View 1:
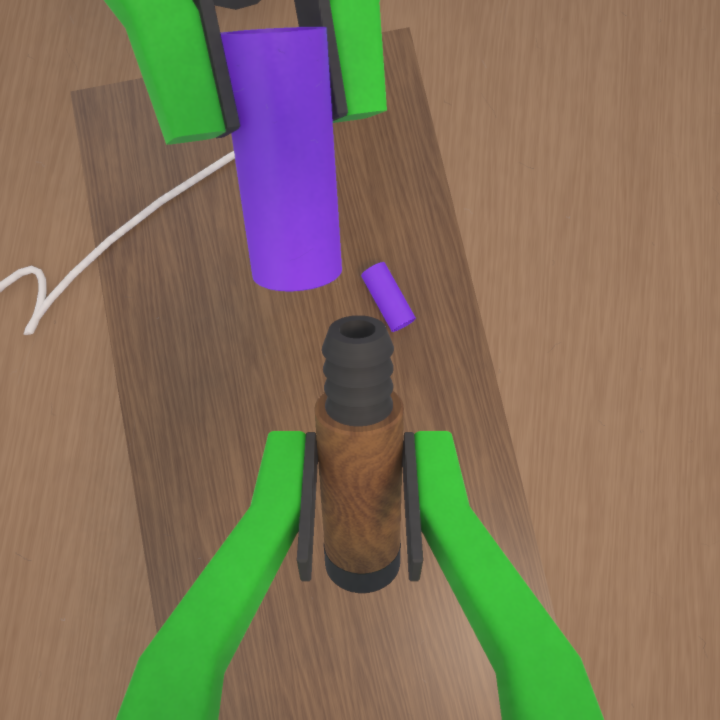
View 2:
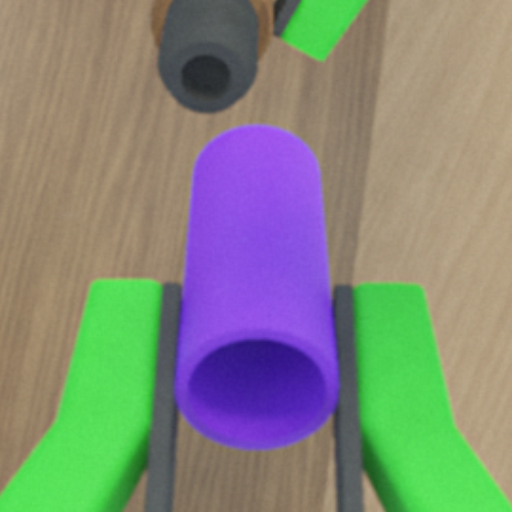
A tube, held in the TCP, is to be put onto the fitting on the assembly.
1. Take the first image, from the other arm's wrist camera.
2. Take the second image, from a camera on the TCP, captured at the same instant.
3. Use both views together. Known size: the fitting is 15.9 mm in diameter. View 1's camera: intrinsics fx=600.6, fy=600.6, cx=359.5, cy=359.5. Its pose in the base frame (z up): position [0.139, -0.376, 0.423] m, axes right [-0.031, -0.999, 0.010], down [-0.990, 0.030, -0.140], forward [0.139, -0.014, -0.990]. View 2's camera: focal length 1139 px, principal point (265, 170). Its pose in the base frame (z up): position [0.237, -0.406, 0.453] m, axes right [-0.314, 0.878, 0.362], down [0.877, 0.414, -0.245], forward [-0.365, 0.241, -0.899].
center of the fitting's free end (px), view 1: (357, 329)
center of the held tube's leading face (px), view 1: (297, 273)
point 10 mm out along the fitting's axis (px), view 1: (356, 286)
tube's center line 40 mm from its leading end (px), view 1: (275, 66)
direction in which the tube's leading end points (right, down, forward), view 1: [0.04, 0.85, 0.52]
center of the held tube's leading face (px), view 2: (256, 179)
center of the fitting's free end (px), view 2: (206, 78)
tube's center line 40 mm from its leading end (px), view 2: (256, 358)
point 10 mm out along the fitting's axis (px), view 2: (202, 108)
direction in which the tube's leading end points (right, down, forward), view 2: [-0.01, -0.54, 0.84]
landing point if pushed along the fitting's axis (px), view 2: (256, 145)
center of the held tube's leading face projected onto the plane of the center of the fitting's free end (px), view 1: (300, 315)

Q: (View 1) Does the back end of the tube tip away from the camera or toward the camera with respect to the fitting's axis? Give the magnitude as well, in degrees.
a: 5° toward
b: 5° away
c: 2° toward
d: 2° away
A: d

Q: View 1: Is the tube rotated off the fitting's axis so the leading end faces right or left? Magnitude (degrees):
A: right, 1°

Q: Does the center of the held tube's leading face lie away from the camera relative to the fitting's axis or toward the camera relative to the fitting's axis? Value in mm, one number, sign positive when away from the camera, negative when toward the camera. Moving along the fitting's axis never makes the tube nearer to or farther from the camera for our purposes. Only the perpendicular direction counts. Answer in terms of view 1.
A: 7.2

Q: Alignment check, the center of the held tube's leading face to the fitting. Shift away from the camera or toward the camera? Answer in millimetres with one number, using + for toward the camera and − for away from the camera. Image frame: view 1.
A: 7.2

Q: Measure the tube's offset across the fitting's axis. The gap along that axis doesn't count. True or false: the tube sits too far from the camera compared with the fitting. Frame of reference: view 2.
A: True

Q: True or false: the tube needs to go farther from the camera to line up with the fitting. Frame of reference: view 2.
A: False
